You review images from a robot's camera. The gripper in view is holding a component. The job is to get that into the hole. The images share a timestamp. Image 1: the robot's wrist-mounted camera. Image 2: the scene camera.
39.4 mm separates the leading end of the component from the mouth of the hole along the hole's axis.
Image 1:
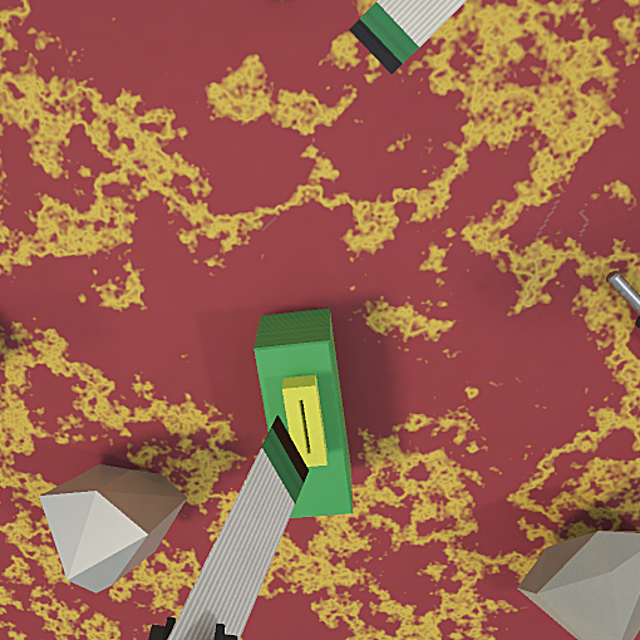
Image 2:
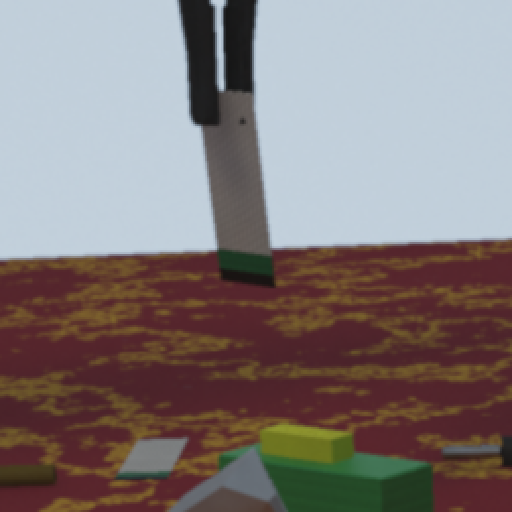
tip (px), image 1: (293, 443)
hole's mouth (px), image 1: (305, 427)
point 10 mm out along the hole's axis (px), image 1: (304, 447)
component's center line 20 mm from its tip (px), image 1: (262, 513)
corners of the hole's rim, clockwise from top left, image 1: (299, 400), (302, 400), (310, 454), (307, 454)
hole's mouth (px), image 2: (306, 431)
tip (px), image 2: (247, 283)
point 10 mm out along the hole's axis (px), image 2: (304, 395)
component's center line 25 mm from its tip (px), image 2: (238, 203)
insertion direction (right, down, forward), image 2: [0.06, 0.98, 0.20]
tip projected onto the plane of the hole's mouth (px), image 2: (254, 423)
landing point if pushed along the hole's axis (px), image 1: (299, 363)

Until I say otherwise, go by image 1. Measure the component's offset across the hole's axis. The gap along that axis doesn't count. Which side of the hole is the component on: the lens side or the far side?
the lens side

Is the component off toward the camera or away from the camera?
toward the camera

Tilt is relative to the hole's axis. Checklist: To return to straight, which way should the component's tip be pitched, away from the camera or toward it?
The tip should be pitched 15° away from the camera.

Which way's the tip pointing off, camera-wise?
Toward the camera.

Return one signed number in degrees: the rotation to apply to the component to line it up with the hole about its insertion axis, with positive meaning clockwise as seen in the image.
15

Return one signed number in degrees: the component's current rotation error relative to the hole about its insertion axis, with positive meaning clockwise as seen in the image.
-15

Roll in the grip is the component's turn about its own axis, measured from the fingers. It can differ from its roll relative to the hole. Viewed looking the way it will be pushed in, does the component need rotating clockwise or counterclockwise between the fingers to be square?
clockwise

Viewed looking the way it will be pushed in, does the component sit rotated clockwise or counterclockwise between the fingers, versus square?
counterclockwise

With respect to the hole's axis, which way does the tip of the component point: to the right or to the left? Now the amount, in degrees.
15 deg right

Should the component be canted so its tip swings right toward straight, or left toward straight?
Left

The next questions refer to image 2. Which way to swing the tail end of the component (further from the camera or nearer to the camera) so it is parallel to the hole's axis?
further

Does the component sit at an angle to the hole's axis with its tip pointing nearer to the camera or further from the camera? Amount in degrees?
21 deg further
